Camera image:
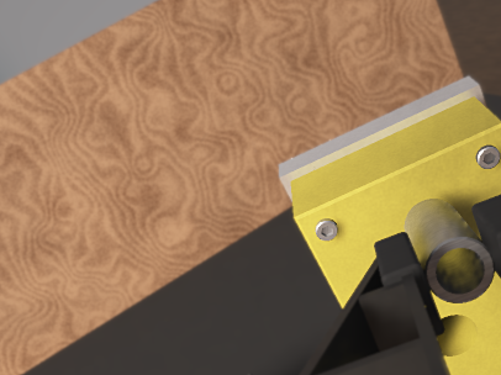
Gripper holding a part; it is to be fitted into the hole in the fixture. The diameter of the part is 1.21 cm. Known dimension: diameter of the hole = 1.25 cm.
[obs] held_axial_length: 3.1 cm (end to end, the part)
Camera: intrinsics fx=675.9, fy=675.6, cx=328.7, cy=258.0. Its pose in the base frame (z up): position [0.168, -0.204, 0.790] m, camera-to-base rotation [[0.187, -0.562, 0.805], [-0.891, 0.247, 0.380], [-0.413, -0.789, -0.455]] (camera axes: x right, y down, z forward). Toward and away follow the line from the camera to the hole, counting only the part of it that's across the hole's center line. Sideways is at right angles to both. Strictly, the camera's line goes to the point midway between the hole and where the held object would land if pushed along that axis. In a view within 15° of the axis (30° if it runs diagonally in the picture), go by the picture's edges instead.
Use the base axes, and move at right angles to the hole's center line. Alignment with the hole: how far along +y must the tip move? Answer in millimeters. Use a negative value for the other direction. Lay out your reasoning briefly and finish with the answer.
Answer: Move right ≈ -6.4 mm, along [0.30, -0.95, 0.02]
Move farther from the camera ≈ 35.2 mm, along [0.01, -0.02, -1.00]
y: -6.4 × -0.95 + 35.2 × -0.02 = 5.4 mm
=> 5.4
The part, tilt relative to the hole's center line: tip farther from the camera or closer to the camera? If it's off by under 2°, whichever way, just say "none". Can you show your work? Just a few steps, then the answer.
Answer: If it were straight, the part would be seen about 28° from end-on
It's seen about 17° from end-on
Its back end leans 28 - 17 = 11° closer to the camera, so its tip points farther from the camera
=> farther
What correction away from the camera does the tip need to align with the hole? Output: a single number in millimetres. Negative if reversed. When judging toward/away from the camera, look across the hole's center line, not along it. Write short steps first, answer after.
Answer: Tip at (432, 226), hole at (453, 335)
Gap along the axis ≈ 8.2 mm
Pushed straight in, it lands at (424, 210)
Its miss has a component of 125.4 px closer to the camera
Scale that way ≈ 3.56 px/mm
Offset = 125.4 / 3.56 = 35.2 mm
=> 35.2
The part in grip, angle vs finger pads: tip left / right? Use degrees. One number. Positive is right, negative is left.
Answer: 0
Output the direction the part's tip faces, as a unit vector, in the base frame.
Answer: [0.93, 0.30, -0.20]
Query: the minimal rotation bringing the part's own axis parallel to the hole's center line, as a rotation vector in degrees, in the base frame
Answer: [3, -11, 0]
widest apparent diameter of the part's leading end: 57 px
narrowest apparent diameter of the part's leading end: 53 px
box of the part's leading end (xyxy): [404, 198, 460, 252]
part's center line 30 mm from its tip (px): (458, 268)
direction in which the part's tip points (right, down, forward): [-0.01, -0.29, 0.96]
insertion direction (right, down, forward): [-0.09, -0.46, 0.88]
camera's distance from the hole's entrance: 17.3 cm
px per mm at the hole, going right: 4.0
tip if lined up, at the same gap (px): (461, 355)
